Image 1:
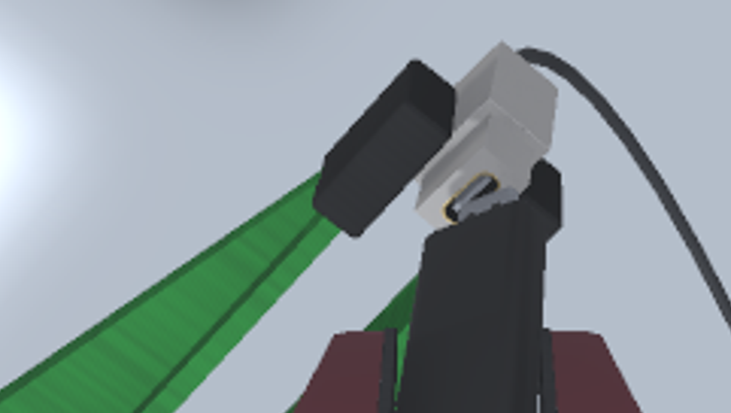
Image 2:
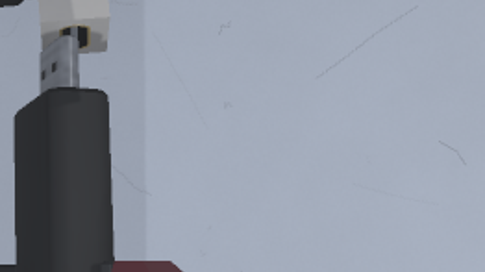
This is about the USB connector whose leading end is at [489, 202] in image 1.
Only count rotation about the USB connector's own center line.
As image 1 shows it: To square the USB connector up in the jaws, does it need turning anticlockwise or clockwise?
Clockwise
